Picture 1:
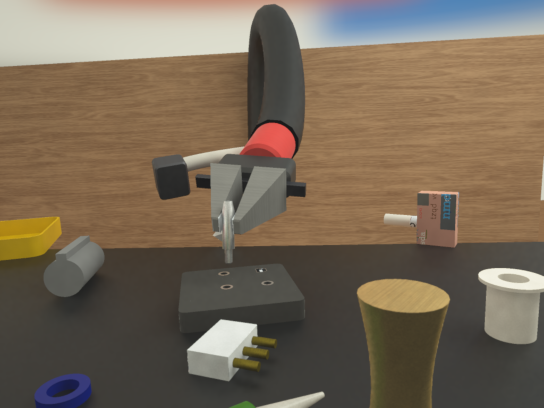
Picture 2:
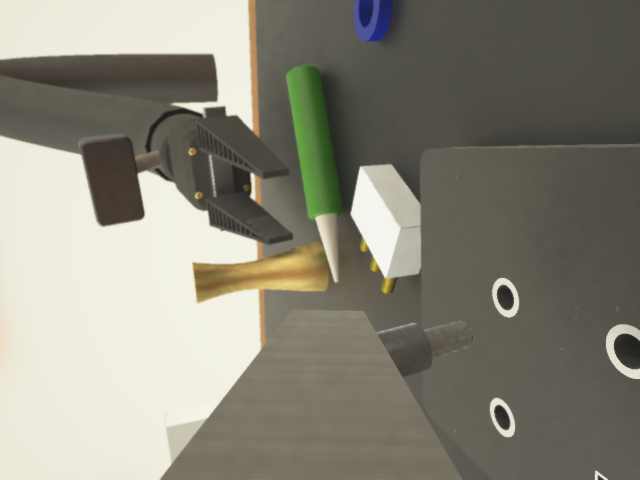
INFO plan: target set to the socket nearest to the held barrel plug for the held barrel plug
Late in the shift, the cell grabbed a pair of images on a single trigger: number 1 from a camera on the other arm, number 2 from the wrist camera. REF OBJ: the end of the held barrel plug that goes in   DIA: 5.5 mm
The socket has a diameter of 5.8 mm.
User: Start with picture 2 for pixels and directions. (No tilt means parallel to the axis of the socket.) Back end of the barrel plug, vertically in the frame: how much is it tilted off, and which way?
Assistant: 3.7°, down
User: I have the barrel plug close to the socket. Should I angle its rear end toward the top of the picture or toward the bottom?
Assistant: Top
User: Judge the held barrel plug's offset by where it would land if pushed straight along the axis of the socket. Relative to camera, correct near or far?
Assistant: Far
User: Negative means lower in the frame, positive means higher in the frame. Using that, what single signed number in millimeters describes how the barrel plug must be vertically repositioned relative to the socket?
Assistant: +5.8 mm
